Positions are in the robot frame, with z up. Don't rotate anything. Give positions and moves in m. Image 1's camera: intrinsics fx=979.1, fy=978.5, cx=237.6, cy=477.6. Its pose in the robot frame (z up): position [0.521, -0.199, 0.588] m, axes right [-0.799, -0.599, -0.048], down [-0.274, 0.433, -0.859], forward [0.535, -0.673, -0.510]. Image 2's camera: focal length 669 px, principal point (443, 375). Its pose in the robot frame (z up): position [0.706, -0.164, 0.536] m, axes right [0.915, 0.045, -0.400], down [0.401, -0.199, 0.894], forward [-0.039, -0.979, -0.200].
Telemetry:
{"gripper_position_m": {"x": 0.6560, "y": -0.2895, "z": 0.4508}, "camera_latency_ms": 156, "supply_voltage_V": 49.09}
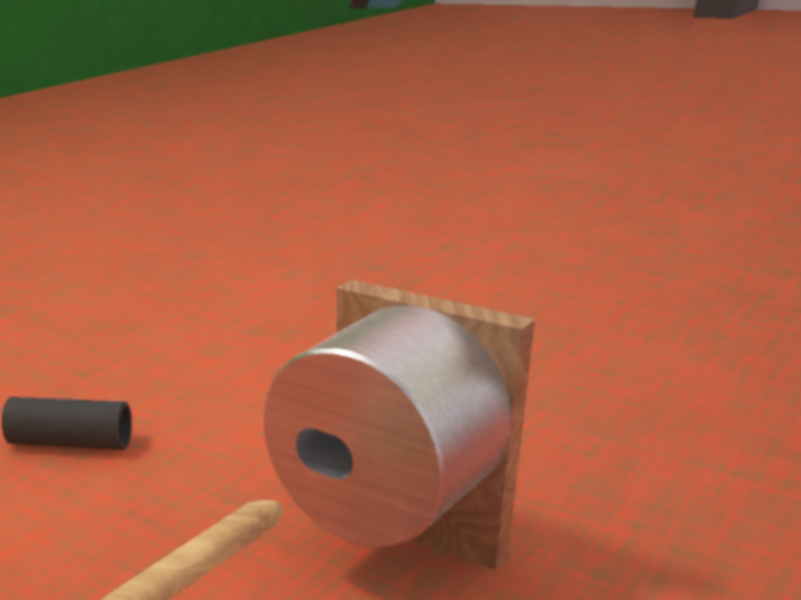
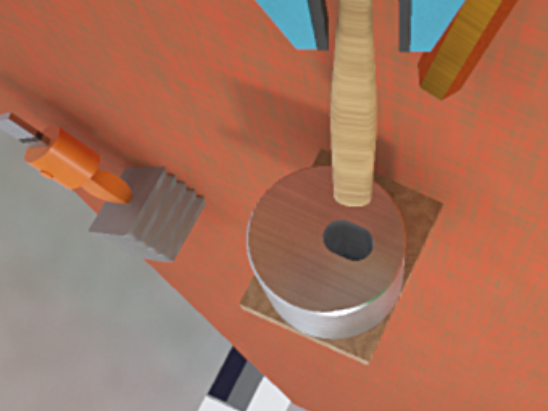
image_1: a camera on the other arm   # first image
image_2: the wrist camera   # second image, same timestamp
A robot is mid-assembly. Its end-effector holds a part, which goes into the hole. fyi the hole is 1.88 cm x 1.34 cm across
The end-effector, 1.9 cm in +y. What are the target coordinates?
{"x": 0.6560, "y": -0.2705, "z": 0.4508}
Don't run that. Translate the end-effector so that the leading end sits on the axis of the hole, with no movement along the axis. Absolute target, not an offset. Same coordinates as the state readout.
{"x": 0.6558, "y": -0.2895, "z": 0.4563}
